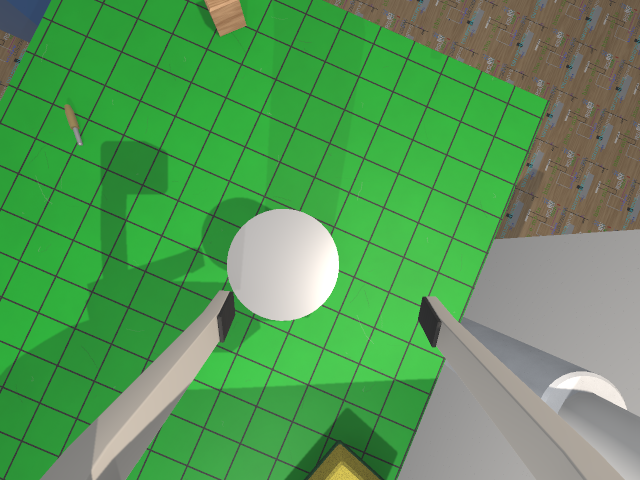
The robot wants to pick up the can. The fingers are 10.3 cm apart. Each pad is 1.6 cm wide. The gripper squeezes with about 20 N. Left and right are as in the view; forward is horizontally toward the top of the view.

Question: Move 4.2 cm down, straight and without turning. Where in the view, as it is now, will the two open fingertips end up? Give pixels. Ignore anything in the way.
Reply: [250, 292] and [397, 296]

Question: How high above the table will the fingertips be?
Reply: 9.0 cm

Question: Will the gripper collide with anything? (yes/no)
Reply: yes

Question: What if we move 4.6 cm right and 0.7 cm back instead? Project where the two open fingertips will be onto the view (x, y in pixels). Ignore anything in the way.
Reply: [318, 314] and [500, 319]

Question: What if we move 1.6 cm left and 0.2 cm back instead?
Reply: [205, 306] and [391, 311]

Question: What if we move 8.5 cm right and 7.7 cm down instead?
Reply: [363, 286] and [486, 289]

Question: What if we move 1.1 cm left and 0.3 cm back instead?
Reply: [213, 309] and [399, 313]
